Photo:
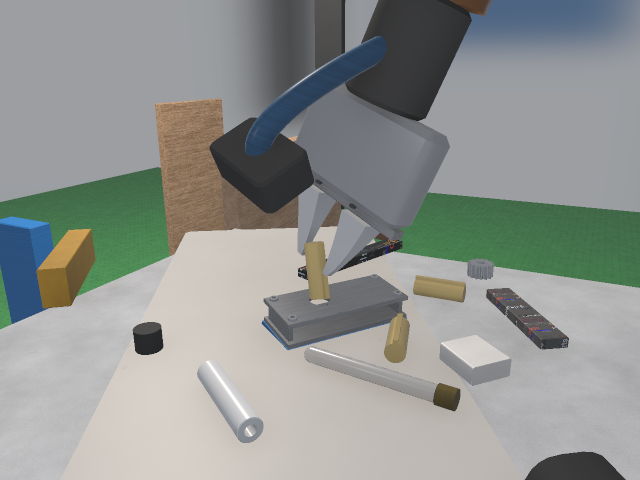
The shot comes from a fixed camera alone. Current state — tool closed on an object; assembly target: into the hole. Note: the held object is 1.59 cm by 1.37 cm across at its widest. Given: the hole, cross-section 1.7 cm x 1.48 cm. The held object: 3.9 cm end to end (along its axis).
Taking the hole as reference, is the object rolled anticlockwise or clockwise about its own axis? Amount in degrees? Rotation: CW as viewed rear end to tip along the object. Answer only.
anticlockwise, 13°
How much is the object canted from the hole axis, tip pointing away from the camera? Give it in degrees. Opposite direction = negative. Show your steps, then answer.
If it were straight, the object would be seen about 62° from end-on
It's seen about 78° from end-on
Its rear end leans 78 - 62 = 16° further from the camera, so its tip points nearer to the camera
Answer: -16
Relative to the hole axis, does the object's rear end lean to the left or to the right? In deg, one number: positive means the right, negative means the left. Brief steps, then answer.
Tip at (319, 297)
30 mm back along its center line: (315, 255)
If it were straight, that would be at (320, 258)
The difference has a component of 5.9 px to the left
At about 1.44 px/mm, that's 5.9 / 1.44 = 4.1 mm
Its rear end leans asin(4.1 / 30) = 8° that way, so its tip points to the right
Answer: -8
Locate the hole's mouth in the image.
(319, 299)
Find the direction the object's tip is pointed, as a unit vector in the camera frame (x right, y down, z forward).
[0.11, 0.99, 0.11]
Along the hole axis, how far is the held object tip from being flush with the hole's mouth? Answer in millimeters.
2.2 mm
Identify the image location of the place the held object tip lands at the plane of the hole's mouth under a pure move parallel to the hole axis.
(319, 300)
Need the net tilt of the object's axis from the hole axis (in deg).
17°
